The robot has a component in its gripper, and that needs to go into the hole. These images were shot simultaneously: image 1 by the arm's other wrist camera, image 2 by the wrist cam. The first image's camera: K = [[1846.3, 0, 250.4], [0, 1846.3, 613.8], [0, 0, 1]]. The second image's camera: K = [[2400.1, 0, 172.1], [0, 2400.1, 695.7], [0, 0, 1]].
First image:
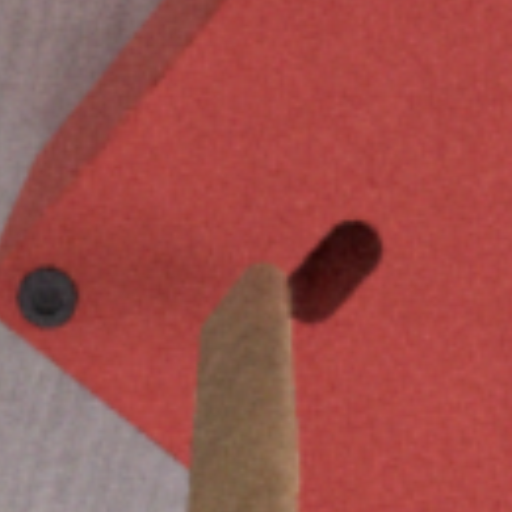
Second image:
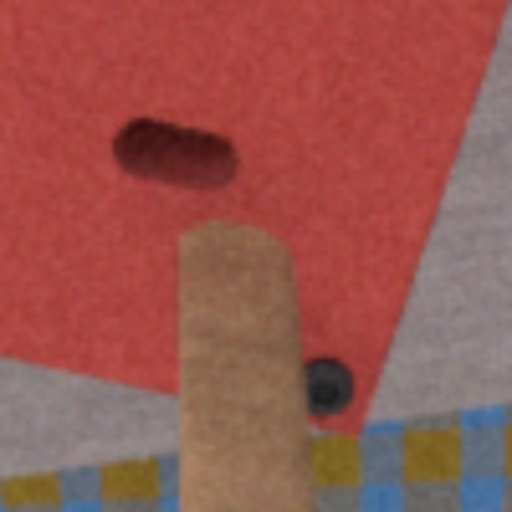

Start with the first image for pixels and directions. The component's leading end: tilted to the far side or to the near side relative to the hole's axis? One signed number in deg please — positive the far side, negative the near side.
0
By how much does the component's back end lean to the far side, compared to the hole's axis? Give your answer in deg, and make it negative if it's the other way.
0
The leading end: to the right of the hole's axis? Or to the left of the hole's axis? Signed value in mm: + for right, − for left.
-8.9
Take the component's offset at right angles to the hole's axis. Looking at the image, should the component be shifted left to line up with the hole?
No
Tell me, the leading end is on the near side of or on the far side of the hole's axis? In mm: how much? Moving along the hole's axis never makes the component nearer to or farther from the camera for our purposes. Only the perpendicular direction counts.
Far side, 1.1 mm
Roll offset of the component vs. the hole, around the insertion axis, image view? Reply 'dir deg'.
ccw 4
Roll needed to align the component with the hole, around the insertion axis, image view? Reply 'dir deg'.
cw 4
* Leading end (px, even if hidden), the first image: [244, 299]
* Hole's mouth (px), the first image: [331, 272]
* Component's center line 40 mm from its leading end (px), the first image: [242, 452]
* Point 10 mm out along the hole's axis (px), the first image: [336, 302]
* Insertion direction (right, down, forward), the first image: [0.00, -0.45, 0.89]
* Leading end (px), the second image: [234, 237]
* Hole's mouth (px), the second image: [176, 155]
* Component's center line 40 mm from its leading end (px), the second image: [245, 451]
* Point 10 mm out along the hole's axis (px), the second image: [175, 200]
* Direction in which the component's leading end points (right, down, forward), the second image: [0.00, -0.59, 0.81]
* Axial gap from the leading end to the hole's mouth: 3.0 mm
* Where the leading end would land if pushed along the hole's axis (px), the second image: [233, 224]
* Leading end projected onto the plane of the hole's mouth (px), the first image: [244, 290]
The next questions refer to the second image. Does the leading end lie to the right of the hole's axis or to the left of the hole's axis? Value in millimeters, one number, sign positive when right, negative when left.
5.4
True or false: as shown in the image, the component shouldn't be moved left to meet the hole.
False
